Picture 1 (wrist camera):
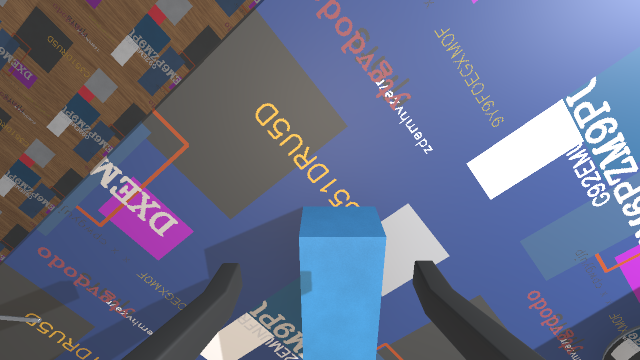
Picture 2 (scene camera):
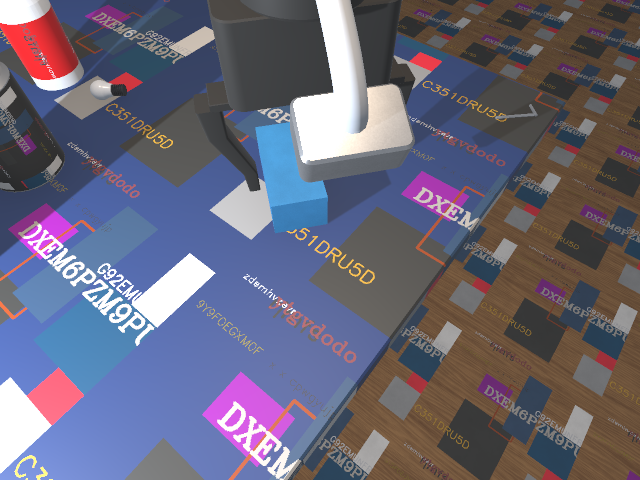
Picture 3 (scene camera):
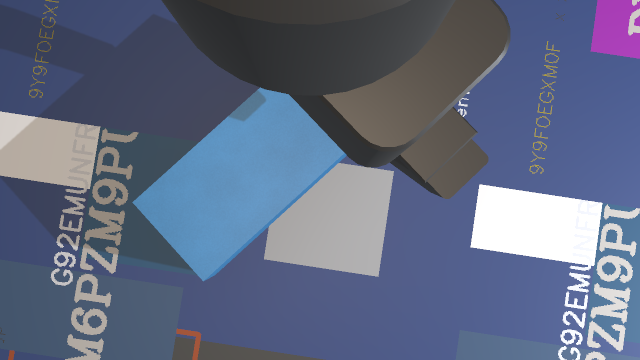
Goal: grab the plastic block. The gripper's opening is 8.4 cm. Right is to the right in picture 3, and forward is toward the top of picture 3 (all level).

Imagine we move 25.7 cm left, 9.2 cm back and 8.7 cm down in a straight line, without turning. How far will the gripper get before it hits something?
About 10.6 cm
